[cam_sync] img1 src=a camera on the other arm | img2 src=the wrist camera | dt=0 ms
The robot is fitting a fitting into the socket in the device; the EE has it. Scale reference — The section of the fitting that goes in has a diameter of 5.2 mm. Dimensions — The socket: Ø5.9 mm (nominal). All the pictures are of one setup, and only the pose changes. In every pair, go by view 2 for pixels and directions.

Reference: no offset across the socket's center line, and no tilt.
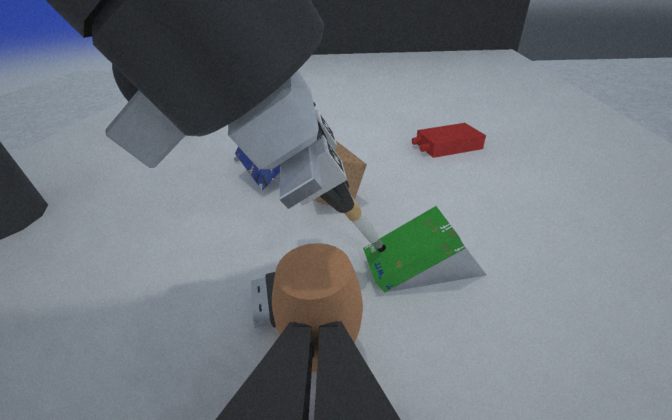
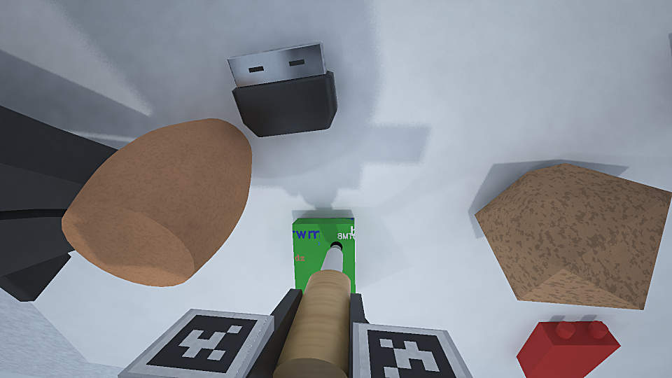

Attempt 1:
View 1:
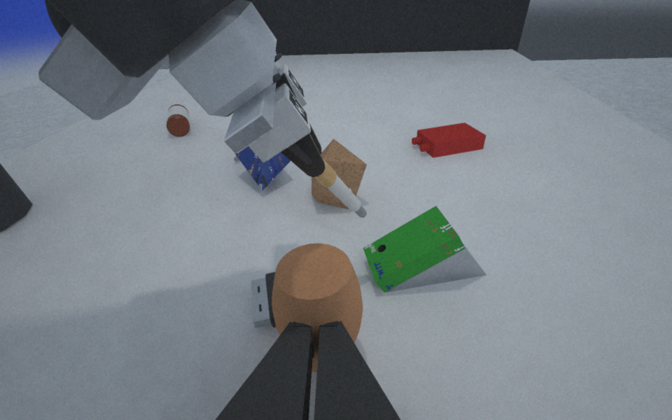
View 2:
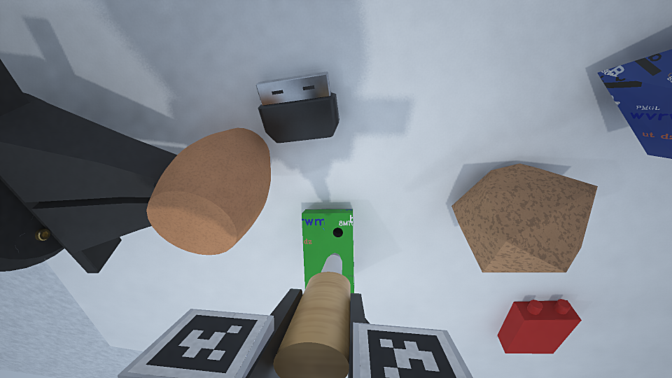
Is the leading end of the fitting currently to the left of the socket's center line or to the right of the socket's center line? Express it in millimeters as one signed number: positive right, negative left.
1.2
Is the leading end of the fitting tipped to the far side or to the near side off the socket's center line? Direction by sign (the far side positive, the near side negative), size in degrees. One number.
5
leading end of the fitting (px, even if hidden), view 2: [335, 257]

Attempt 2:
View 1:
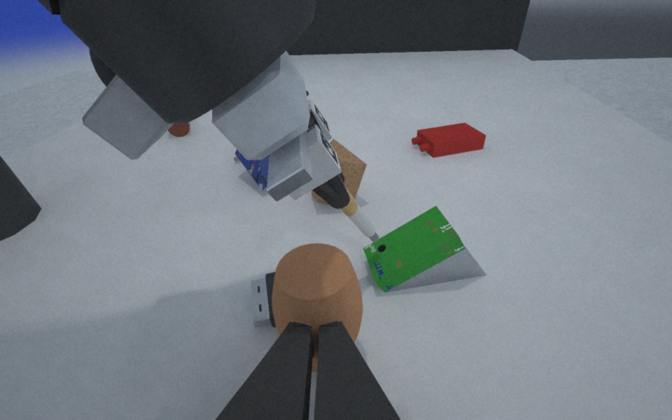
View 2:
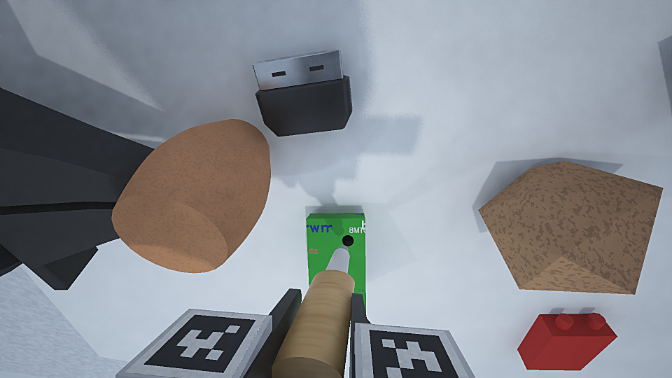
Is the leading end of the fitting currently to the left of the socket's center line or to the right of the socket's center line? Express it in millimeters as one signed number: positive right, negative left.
-1.9
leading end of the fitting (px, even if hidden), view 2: [343, 249]

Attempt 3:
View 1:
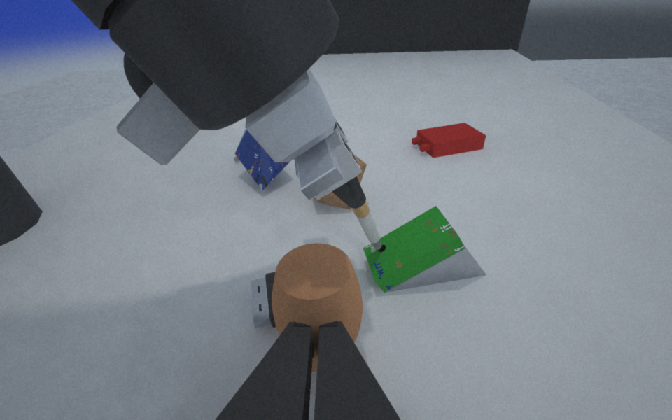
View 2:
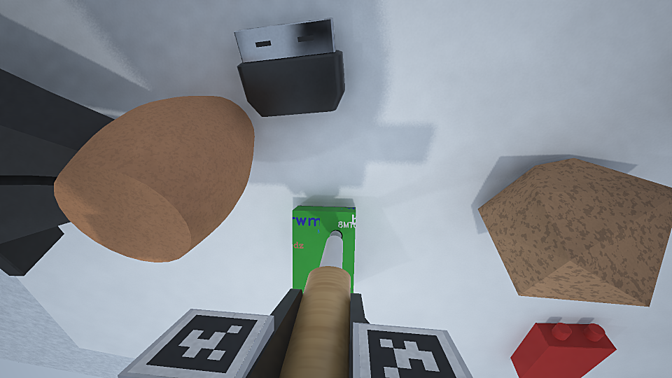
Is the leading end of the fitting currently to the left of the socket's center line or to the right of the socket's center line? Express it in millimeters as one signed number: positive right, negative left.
-0.3
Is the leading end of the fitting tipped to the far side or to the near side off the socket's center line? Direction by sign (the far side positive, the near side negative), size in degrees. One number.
-10
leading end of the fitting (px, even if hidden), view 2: [336, 234]

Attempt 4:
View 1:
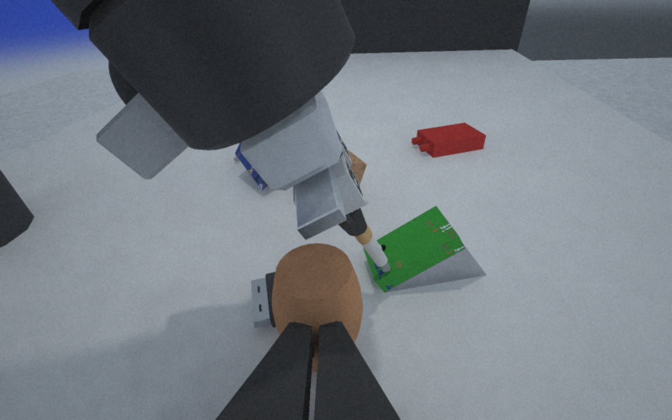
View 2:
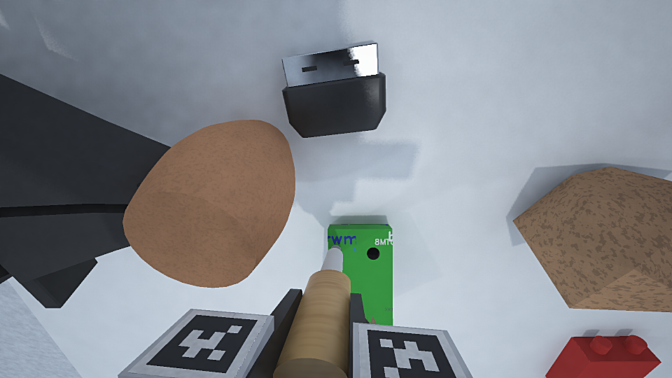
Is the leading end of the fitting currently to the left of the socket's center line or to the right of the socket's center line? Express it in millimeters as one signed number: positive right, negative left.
-17.1
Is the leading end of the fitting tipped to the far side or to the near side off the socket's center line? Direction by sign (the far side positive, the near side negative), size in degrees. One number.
-4
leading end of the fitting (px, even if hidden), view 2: [335, 249]
